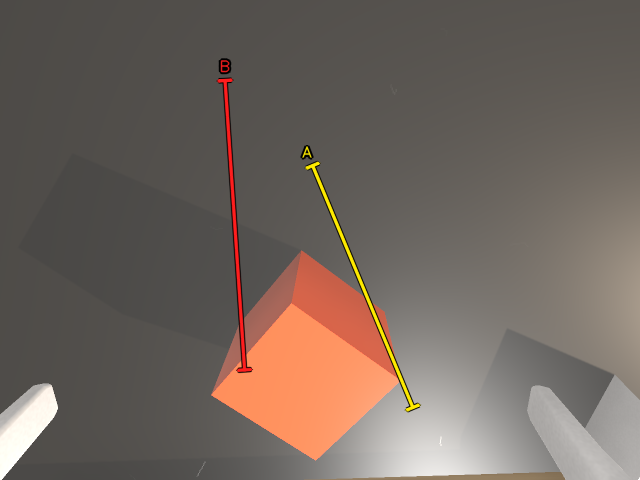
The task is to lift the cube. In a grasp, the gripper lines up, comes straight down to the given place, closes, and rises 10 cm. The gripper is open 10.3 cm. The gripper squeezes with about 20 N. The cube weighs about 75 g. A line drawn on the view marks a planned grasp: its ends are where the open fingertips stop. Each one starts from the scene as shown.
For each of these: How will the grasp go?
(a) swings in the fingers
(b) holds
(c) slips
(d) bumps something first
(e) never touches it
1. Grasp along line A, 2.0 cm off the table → c
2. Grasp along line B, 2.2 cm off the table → d
